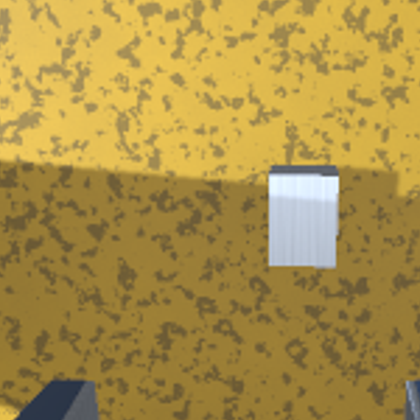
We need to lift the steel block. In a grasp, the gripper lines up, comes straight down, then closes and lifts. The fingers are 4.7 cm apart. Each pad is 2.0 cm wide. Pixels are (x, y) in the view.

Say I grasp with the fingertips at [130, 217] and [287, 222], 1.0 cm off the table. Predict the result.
A finger hits the steel block on the way in.
